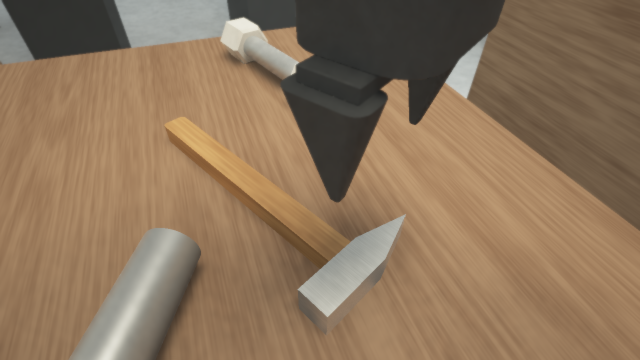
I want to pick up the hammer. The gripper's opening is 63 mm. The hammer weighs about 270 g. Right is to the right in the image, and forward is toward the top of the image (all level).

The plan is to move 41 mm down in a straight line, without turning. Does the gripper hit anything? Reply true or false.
false
